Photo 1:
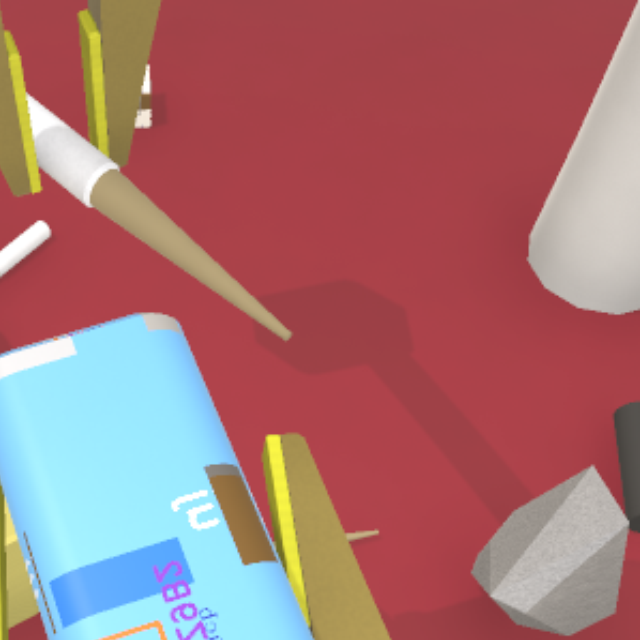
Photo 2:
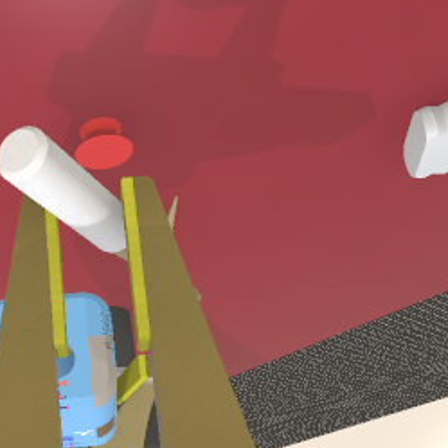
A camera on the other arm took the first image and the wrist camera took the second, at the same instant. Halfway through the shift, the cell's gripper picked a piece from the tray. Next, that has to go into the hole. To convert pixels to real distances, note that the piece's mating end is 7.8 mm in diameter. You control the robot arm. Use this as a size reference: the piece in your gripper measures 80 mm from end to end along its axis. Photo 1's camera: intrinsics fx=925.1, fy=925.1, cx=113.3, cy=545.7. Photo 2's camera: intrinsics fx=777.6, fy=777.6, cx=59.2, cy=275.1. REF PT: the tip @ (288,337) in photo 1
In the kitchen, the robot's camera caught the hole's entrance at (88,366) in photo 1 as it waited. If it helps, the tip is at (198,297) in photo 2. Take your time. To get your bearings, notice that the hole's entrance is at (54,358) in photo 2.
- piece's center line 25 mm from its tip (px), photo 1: (183,251)
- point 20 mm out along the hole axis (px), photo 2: (47,332)
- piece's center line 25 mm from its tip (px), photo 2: (158,264)
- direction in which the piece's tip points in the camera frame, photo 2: [0.48, 0.29, 0.83]
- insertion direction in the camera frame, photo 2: [0.07, 0.37, 0.93]
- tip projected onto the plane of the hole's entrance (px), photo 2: (197,300)
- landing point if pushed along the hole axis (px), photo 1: (293,346)
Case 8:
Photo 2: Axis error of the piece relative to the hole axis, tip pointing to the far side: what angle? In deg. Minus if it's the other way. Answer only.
4
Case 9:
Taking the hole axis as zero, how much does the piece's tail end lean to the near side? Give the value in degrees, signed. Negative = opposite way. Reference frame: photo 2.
4
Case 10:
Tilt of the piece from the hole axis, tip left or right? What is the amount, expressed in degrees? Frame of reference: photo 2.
25° right
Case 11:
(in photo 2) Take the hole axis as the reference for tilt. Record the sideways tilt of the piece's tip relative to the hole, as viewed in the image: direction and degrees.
Right, 25°
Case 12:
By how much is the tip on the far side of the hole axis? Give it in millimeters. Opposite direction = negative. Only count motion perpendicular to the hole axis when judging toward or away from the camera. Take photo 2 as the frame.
16
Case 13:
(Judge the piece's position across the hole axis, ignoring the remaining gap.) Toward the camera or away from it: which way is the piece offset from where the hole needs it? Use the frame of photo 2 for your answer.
Away
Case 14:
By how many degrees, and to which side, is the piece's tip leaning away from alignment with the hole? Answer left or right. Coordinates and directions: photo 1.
24 degrees, right
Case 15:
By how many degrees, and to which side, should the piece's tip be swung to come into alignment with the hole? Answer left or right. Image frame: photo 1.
24 degrees, left
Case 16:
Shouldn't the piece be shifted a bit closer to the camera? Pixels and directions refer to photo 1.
Yes
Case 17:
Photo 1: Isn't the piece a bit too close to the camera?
No
